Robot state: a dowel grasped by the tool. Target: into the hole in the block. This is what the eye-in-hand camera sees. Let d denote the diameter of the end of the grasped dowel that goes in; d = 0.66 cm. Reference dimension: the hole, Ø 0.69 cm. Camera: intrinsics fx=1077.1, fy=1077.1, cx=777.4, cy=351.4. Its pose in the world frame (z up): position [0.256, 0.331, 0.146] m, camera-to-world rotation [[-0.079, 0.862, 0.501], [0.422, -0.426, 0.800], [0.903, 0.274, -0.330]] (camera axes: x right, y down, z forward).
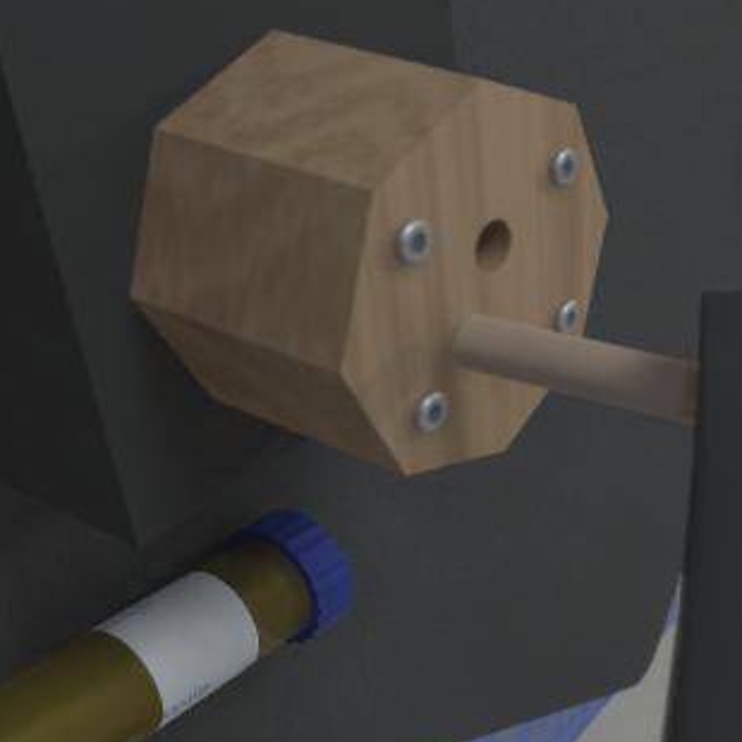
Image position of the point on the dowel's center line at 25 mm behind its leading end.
[656, 384]
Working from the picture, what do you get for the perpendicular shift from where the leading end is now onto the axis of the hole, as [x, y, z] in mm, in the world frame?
[-7.3, 10.0, 0.0]
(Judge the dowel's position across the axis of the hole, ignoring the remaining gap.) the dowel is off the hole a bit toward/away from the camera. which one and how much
toward, 4.2 mm
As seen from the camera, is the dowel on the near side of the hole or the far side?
near
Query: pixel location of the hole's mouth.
[493, 246]
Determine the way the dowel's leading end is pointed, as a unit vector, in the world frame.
[0.03, -0.10, -0.99]
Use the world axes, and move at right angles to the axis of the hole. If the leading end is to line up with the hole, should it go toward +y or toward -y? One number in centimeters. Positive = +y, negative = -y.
1.00
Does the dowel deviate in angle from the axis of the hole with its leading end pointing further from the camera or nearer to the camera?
Nearer
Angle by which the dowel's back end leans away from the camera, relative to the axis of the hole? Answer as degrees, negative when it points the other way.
4
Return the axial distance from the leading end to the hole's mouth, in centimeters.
0.27 cm
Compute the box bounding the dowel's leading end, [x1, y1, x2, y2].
[450, 321, 472, 357]
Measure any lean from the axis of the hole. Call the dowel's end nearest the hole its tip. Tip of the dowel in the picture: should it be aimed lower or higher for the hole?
higher
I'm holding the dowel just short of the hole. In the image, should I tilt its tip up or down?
Up
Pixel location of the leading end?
[461, 339]
